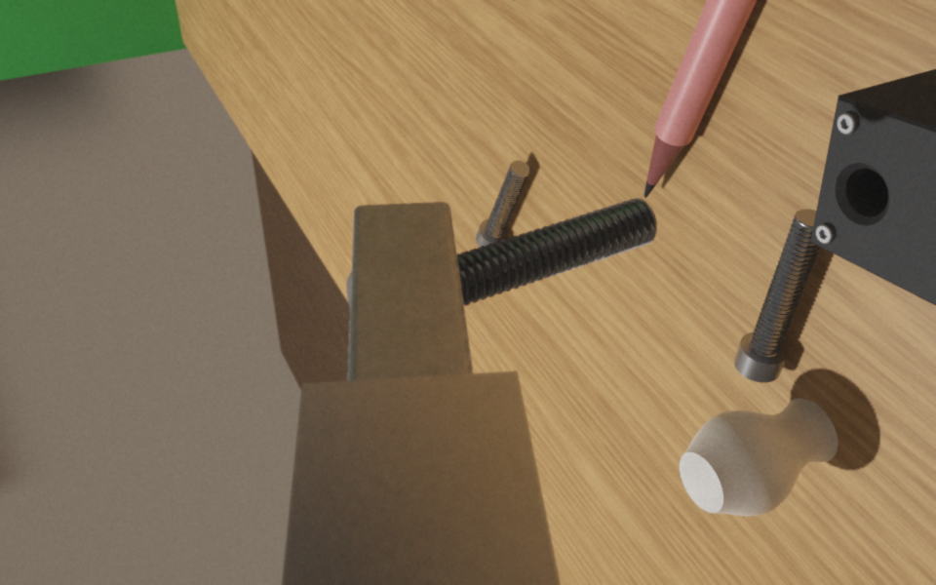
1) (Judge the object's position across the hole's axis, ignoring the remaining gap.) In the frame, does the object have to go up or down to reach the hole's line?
It has to go down in the frame.
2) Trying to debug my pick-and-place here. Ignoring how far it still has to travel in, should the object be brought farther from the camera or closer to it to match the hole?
Closer
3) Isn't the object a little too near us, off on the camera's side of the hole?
No
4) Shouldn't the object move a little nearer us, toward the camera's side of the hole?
Yes
